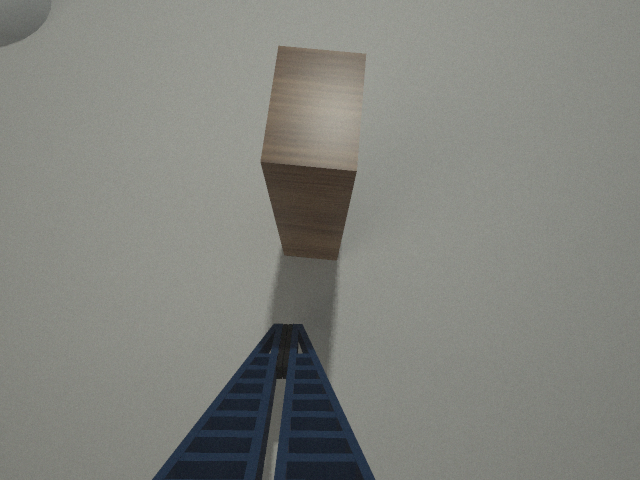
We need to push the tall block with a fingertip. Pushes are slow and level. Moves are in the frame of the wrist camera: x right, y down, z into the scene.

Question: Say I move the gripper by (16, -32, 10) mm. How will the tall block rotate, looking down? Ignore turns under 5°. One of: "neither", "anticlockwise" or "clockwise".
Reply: anticlockwise

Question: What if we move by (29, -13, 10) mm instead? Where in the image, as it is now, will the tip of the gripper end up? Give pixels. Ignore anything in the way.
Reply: (360, 293)

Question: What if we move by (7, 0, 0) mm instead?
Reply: (305, 329)

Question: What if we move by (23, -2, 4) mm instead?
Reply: (346, 321)

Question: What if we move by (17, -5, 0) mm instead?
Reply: (331, 317)
